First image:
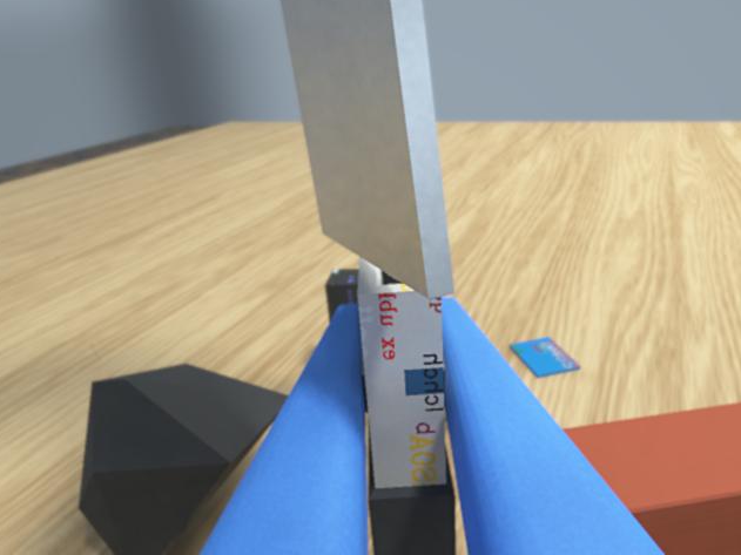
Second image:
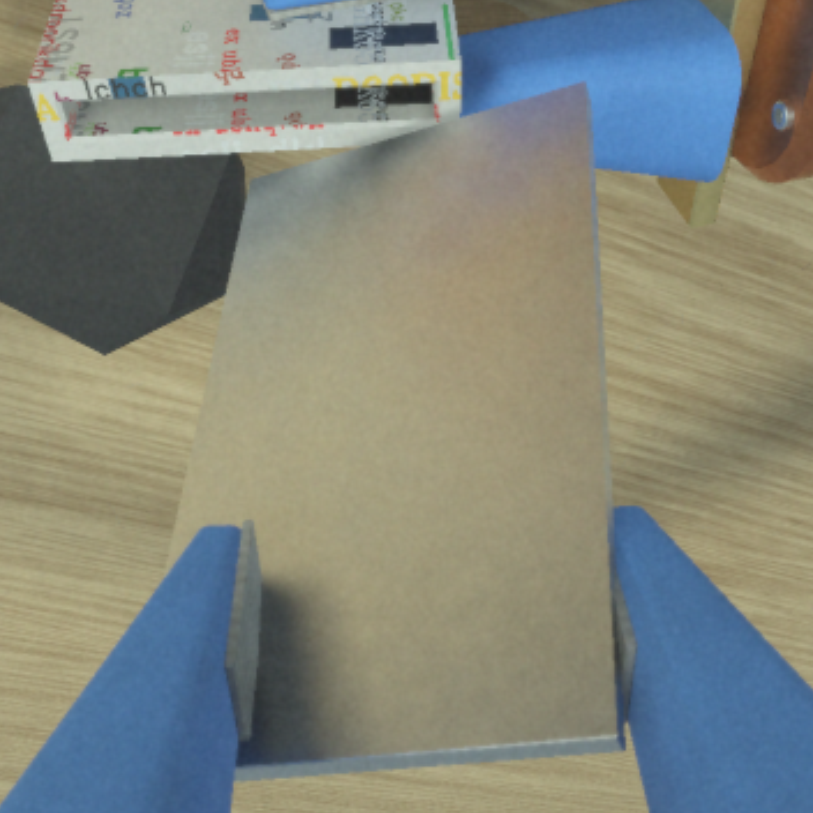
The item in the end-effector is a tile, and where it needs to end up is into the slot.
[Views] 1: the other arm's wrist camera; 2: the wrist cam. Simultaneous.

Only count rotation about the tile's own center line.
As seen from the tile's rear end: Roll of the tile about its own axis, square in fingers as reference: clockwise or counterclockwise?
counterclockwise
